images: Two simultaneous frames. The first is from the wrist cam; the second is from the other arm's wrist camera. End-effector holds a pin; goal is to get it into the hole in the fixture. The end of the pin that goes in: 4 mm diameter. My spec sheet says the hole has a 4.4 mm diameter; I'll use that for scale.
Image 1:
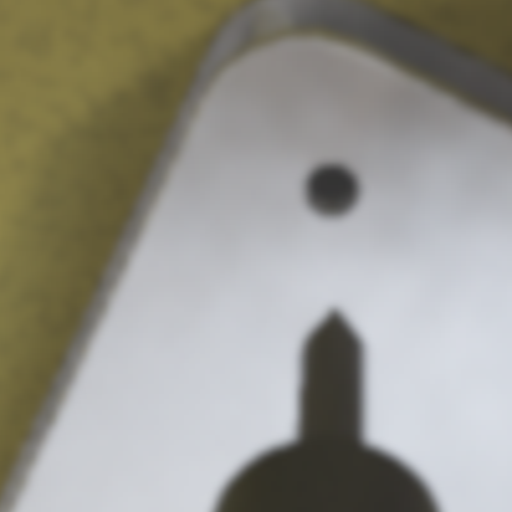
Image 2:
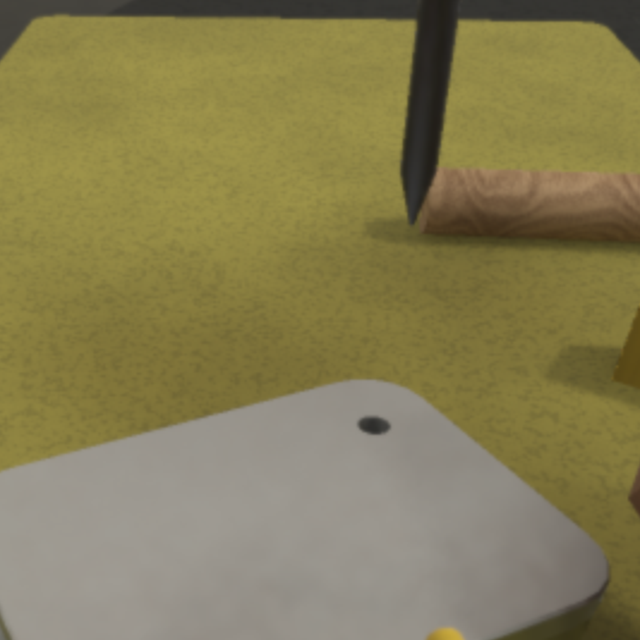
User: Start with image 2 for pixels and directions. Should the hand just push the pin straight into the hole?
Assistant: No. Tilt the pin's tail end 3° to the right and 3° away from the viewer, pivoting on its tip. Move the pin 0.6 mm toward the viewer. Then slide it straight in.
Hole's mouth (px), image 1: (332, 190)
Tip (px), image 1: (335, 310)
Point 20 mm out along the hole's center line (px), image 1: (334, 281)
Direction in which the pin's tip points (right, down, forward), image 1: [0.02, -0.53, 0.85]
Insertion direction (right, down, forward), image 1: [0.00, -0.47, 0.88]
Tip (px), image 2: (411, 224)
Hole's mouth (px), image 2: (373, 425)
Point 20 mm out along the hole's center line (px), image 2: (398, 284)
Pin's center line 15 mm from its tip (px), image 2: (429, 82)
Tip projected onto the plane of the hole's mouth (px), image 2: (375, 423)
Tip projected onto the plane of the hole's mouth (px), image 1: (331, 183)
